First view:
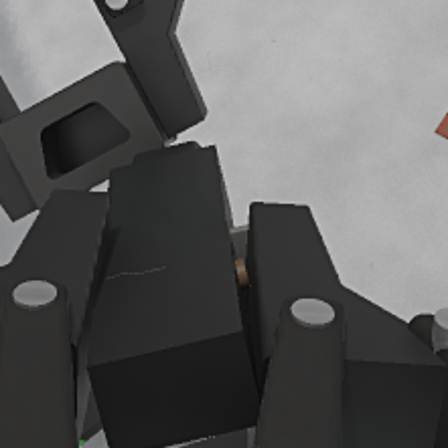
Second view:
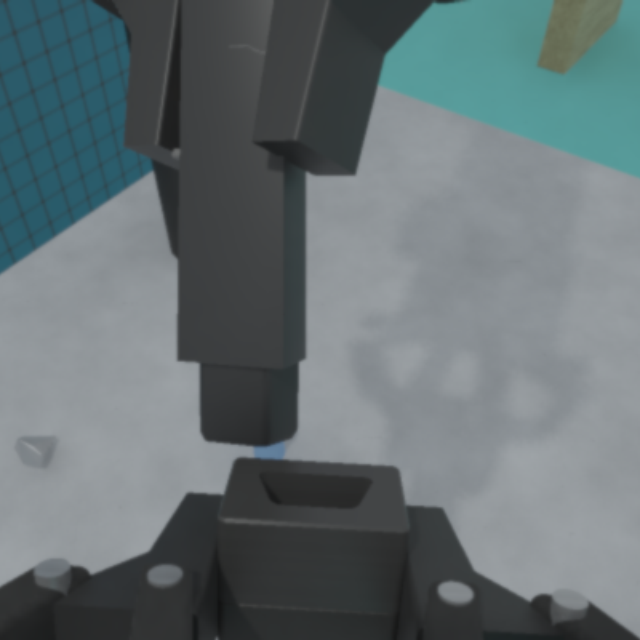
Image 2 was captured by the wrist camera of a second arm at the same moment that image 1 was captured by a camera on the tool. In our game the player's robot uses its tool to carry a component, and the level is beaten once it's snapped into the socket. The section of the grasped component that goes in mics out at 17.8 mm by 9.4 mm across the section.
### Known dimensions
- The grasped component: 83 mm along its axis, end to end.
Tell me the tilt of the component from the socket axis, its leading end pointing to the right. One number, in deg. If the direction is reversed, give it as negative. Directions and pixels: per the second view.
1
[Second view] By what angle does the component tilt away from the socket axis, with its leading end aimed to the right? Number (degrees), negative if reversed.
1
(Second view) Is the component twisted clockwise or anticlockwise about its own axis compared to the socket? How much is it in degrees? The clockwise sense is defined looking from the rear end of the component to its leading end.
15 degrees clockwise
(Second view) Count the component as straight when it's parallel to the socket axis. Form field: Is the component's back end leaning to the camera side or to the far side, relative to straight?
The back end leans 12° to the far side.
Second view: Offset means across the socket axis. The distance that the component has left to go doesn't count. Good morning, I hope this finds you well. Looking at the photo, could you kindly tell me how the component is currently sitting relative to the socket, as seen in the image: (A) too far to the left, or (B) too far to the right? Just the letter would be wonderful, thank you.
A
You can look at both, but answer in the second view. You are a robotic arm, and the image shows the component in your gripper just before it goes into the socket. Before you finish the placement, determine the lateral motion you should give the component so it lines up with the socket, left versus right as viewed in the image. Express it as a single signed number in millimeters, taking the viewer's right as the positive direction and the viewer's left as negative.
+12.3 mm
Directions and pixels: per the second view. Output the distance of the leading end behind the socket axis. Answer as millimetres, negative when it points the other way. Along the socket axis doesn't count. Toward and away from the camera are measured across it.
14.3
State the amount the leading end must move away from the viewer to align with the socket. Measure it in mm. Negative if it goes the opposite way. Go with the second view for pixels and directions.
-14.3
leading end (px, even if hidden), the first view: [170, 167]
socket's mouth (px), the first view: [79, 137]
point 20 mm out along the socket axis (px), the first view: [54, 146]
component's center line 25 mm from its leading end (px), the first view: [171, 209]
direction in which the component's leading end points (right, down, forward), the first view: [-0.02, -0.16, 0.99]
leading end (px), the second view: [242, 438]
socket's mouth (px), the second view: [315, 489]
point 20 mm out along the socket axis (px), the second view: [321, 371]
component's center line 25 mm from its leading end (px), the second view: [243, 295]
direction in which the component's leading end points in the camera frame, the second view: [-0.02, 0.98, 0.18]
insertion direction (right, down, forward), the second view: [-0.05, 0.93, 0.38]
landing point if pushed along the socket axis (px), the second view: [242, 446]
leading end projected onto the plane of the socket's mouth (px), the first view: [171, 166]
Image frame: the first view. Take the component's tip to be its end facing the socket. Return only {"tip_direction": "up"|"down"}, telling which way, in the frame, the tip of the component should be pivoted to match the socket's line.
{"tip_direction": "down"}
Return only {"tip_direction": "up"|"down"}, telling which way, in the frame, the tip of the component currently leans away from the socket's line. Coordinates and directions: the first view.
{"tip_direction": "up"}
